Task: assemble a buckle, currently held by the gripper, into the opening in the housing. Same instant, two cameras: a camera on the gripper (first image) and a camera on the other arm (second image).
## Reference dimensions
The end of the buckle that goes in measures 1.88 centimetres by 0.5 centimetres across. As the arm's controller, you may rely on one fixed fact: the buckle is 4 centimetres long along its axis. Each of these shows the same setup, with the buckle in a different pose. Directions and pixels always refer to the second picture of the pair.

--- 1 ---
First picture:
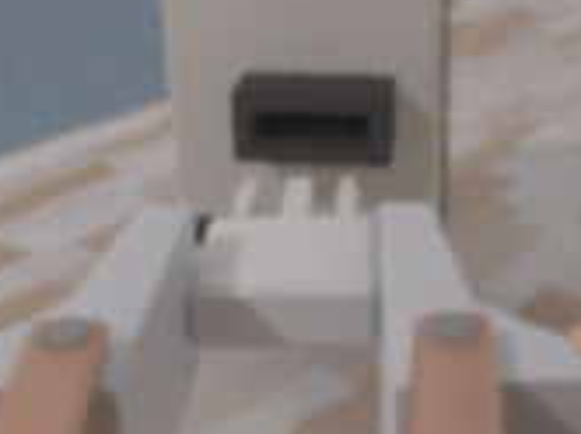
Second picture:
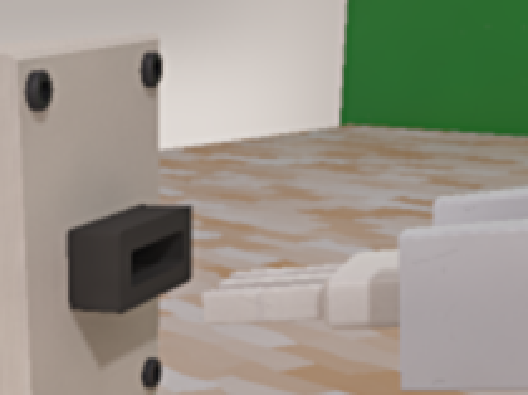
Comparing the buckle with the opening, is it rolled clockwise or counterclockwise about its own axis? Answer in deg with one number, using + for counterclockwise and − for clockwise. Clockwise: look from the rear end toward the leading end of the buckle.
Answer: 0
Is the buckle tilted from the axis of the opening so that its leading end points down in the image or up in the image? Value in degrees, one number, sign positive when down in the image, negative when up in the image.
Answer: 7
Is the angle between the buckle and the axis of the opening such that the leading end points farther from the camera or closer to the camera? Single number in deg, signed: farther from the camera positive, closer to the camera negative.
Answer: -6

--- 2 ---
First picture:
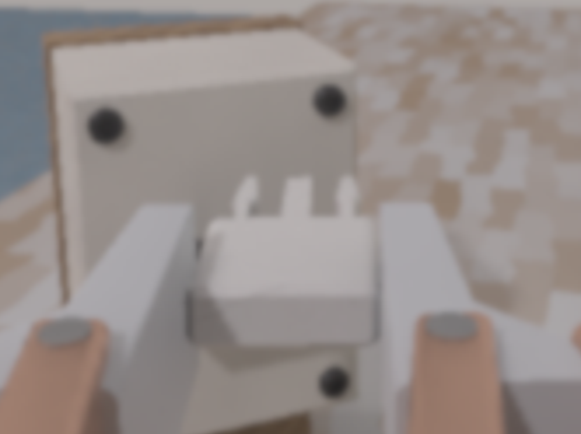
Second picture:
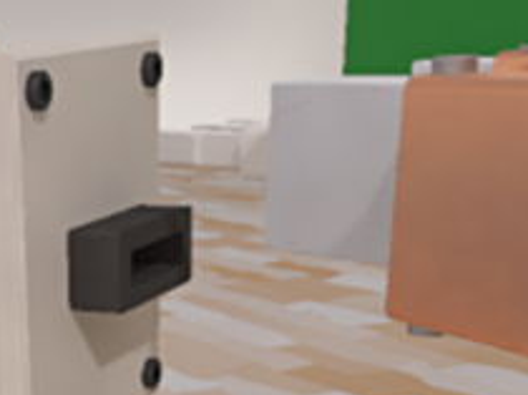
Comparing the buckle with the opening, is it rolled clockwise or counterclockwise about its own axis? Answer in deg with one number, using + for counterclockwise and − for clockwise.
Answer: 0
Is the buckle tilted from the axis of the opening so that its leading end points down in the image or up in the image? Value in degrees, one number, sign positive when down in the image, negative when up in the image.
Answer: -3
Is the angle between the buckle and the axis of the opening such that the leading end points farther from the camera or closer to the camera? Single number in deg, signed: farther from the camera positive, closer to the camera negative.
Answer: 20

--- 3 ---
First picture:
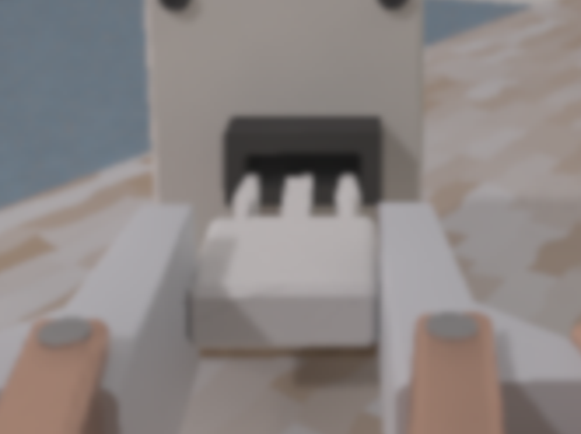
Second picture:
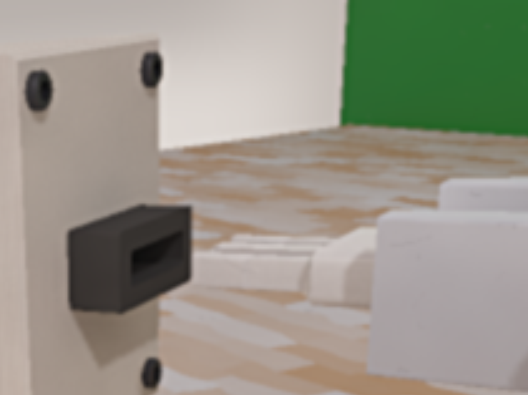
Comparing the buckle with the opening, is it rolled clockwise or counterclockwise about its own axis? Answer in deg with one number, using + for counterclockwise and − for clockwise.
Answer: 0
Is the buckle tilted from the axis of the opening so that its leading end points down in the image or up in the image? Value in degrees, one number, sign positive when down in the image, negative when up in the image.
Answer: 0
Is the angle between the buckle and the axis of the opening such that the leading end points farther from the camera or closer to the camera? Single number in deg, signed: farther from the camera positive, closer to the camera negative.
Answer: 0

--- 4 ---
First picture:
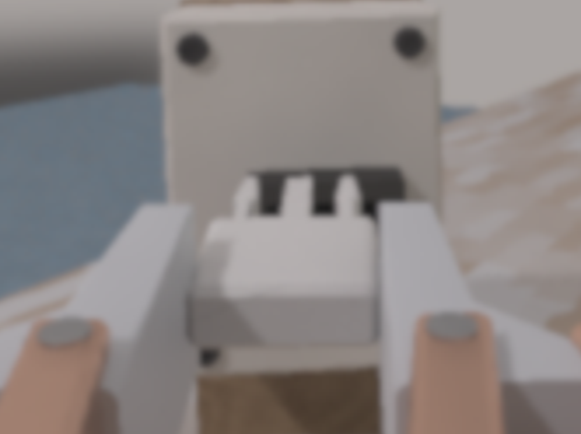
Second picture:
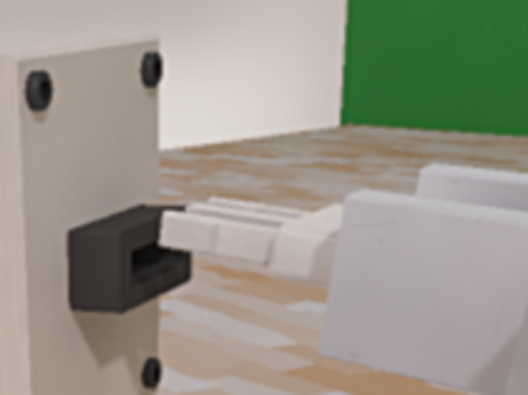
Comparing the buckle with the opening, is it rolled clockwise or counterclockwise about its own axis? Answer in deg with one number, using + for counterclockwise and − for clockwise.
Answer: -1
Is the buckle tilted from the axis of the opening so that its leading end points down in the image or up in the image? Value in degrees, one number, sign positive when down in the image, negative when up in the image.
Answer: -7

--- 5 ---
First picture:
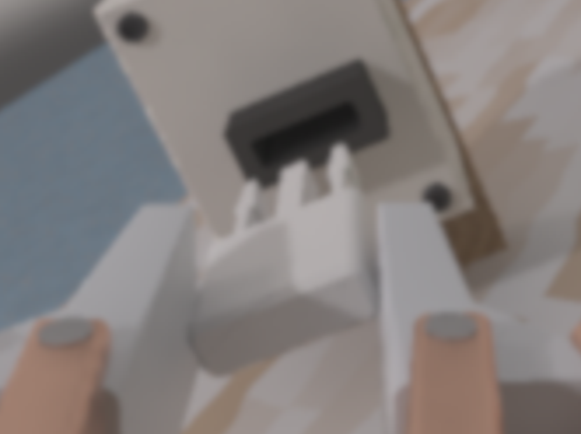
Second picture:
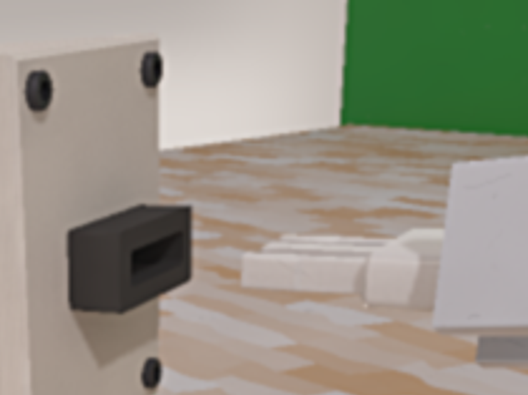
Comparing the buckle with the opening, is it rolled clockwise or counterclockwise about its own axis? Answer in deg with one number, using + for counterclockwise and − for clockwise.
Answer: 0
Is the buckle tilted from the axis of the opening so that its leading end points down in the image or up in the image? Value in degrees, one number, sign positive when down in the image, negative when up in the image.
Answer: 0
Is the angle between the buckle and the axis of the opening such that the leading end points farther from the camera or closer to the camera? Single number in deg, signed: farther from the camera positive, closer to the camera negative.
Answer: 0

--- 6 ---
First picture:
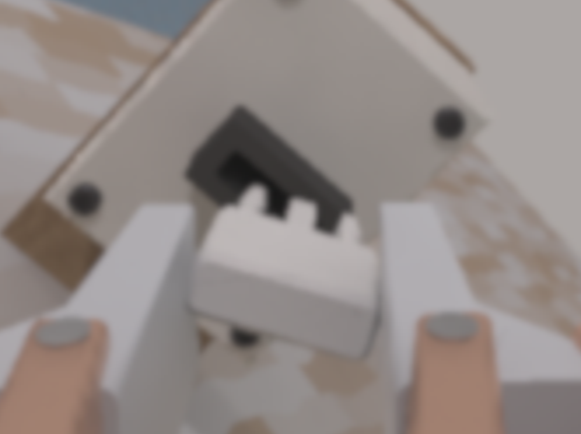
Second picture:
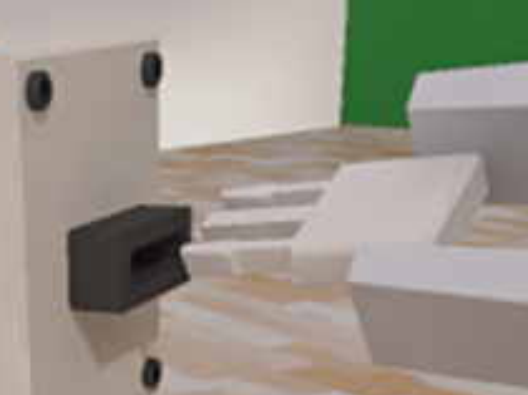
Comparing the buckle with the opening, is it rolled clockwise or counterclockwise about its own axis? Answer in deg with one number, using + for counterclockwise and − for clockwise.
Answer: 25
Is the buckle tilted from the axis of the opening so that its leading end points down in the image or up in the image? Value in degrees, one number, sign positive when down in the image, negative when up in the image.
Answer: 4
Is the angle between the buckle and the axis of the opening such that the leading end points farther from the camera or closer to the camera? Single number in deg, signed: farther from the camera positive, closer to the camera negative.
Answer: 6
